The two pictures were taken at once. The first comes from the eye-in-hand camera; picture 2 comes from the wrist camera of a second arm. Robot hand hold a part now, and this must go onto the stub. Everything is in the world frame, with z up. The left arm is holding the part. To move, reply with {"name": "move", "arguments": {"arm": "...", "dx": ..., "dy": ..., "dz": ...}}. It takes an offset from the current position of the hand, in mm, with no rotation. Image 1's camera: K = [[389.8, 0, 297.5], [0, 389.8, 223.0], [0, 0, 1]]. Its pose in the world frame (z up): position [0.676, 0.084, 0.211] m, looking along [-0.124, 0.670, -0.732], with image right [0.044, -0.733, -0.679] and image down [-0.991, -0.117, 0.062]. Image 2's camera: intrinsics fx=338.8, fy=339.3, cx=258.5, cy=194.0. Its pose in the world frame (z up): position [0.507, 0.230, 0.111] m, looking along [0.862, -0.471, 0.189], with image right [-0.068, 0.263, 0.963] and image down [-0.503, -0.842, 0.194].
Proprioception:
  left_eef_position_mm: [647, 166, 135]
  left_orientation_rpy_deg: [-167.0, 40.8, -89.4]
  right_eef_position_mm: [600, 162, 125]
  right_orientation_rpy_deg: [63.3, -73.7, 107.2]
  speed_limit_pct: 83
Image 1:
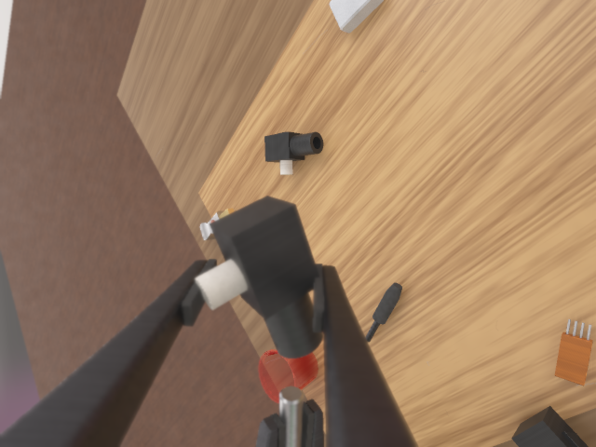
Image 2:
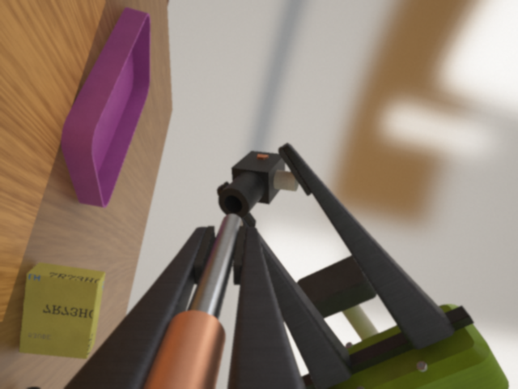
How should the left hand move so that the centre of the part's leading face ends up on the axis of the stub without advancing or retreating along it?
{"name": "move", "arguments": {"arm": "left", "dx": 0, "dy": 1, "dz": 2}}
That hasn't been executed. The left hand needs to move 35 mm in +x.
{"name": "move", "arguments": {"arm": "left", "dx": 35, "dy": 0, "dz": 0}}
